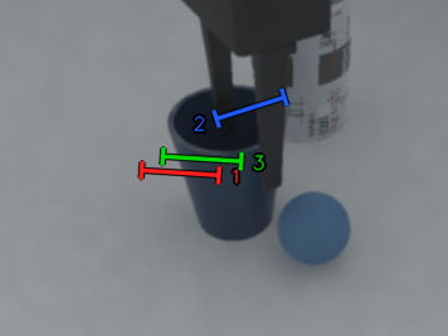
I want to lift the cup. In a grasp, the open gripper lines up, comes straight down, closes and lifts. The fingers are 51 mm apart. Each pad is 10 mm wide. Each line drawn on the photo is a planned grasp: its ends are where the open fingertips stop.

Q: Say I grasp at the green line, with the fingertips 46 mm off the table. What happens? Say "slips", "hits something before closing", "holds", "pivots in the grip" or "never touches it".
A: holds
